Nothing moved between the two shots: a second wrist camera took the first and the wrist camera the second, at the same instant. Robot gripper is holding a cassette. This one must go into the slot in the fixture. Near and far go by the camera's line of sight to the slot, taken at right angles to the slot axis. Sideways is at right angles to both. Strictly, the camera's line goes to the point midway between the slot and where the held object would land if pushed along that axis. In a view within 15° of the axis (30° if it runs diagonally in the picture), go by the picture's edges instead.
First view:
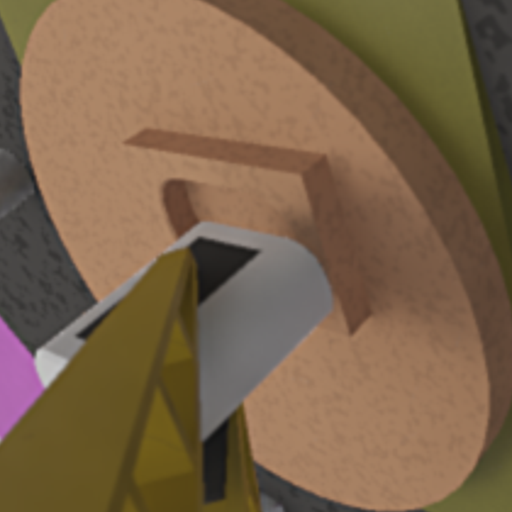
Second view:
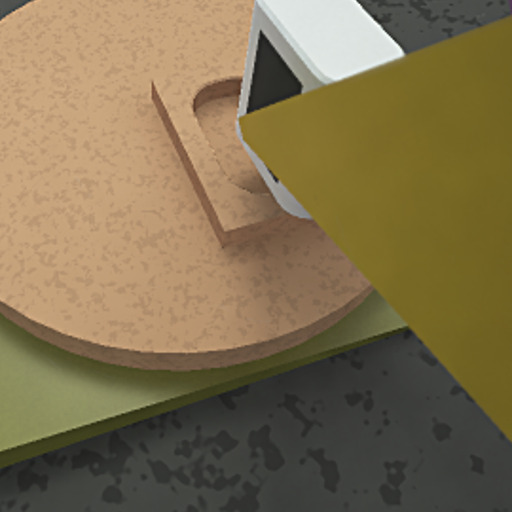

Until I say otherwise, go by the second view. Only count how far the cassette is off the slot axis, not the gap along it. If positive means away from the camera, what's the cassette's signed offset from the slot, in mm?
-12.7 mm
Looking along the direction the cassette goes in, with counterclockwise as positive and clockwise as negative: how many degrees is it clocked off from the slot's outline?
2°
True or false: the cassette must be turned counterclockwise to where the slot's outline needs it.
False
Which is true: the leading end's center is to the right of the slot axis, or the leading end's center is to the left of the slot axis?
right
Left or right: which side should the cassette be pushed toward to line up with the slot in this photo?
left
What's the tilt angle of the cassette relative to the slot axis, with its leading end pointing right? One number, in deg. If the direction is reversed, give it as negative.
0
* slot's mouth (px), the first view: (227, 234)
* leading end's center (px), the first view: (262, 265)
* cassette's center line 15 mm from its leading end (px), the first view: (204, 316)
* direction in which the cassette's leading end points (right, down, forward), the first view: [0.65, -0.45, 0.61]
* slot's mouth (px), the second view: (250, 130)
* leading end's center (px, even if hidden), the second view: (289, 160)
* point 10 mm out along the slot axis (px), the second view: (255, 101)
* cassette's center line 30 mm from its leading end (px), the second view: (317, 59)
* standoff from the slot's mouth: 6.8 mm
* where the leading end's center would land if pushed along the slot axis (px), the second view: (284, 178)
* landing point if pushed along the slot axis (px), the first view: (287, 243)
